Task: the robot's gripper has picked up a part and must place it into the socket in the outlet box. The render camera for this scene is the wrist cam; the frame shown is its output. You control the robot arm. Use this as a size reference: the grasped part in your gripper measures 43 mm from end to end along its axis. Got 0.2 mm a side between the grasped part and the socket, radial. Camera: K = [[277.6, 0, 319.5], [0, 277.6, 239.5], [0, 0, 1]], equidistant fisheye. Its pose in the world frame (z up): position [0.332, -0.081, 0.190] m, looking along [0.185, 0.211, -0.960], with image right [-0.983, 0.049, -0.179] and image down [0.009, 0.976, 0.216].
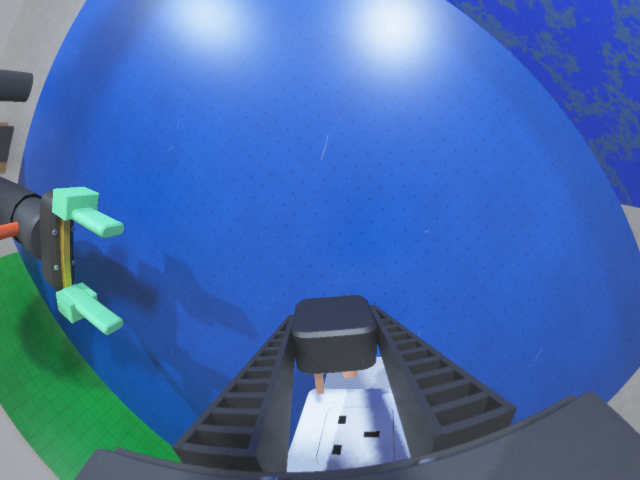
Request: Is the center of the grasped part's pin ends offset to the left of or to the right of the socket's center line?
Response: left
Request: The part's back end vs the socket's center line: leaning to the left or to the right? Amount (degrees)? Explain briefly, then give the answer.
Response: Tip at [337, 377]
30 mm back along its center line: [334, 333]
If it were straight, that would be at [331, 333]
The difference has a component of 2.2 px to the right
At about 1.93 px/mm, that's 2.2 / 1.93 = 1.1 mm
Its back end leans asin(1.1 / 30) = 2° that way, so its tip points to the left
=> right, 2°
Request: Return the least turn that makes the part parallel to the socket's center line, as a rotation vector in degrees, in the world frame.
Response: [0, 0, 2]
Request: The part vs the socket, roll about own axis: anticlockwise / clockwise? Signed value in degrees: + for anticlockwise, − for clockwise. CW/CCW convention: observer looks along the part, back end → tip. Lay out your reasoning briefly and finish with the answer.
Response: Across its tip, its midline runs from [316, 378] to [357, 375]
Matched to the socket, that would run from [317, 376] to [357, 377]
So it's rolled about 11° anticlockwise
=> 11
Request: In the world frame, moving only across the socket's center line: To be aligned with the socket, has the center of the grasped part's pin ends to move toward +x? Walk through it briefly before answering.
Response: Move to the right ≈ 8.2 mm, along [-0.98, -0.07, -0.17]
Move further from the camera ≈ -27.9 mm, along [0.17, 0.01, -0.99]
x: 8.2 × -0.98 + -27.9 × 0.17 = -12.8 mm
=> no
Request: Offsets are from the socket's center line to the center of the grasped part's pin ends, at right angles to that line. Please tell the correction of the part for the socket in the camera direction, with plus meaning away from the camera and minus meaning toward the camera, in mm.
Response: -27.9 mm
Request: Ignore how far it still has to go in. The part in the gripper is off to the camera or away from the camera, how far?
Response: Away from the camera, 27.9 mm.
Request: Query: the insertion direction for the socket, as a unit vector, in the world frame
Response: [-0.07, 1.00, 0.00]
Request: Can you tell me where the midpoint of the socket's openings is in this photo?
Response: [357, 434]
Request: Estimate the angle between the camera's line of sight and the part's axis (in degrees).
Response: 50°
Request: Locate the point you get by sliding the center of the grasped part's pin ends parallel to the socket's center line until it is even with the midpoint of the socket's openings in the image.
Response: [339, 401]
